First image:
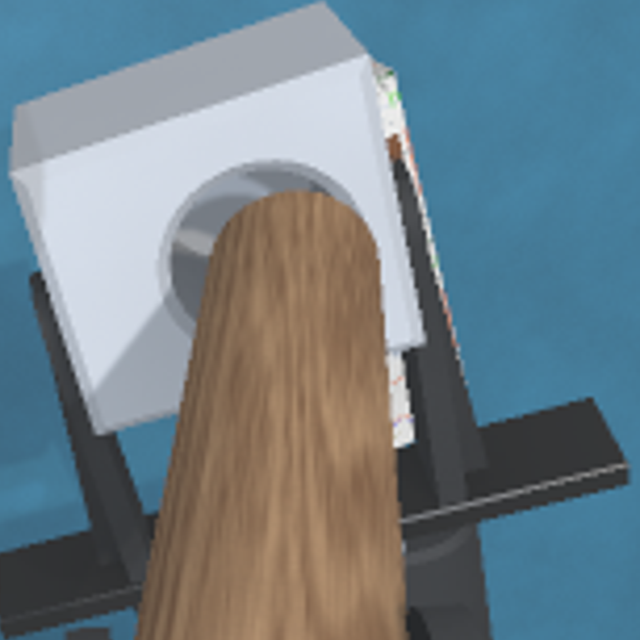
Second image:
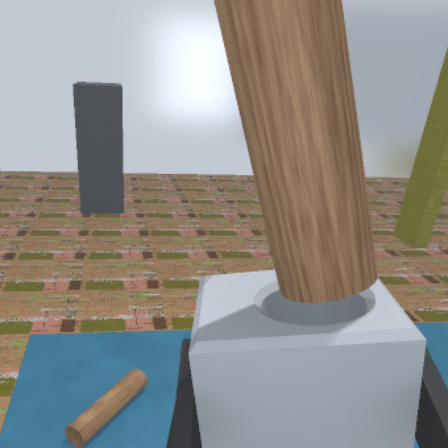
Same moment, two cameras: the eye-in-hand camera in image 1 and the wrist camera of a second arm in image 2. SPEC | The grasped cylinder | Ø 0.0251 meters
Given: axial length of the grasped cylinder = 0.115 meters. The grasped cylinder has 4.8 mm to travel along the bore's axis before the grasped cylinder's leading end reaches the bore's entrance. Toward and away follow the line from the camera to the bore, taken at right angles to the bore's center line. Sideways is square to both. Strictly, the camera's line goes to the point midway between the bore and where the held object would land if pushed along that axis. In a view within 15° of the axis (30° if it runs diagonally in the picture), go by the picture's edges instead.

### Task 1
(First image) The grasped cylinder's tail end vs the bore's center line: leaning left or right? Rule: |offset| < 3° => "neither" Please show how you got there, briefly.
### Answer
Tip at (292, 271)
50 mm back along its center line: (283, 422)
If it were straight, that would be at (353, 418)
The difference has a component of 66.9 px left
At about 8.61 px/mm, that's 66.9 / 8.61 = 7.8 mm
Its tail end leans asin(7.8 / 50) = 9° that way, so its tip points right
So: left
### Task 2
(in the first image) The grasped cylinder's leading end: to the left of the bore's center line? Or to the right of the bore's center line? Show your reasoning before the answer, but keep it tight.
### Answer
Tip at (292, 271), bore at (262, 263)
Gap along the axis ≈ 4.8 mm
Pushed straight in, it lands at (287, 260)
Its miss has a component of 24.8 px right
Scale that way ≈ 6.8 px/mm
Offset = 24.8 / 6.8 = 3.6 mm
So: right
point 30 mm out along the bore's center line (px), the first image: (290, 340)
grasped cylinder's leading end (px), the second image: (327, 281)
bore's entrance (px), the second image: (312, 297)
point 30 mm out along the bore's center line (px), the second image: (311, 187)
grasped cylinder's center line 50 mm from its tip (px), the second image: (290, 80)
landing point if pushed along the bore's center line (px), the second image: (327, 297)
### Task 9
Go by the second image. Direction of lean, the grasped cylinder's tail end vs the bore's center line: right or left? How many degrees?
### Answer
left, 9°
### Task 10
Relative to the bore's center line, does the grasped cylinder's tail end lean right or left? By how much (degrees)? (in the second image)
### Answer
left, 9°
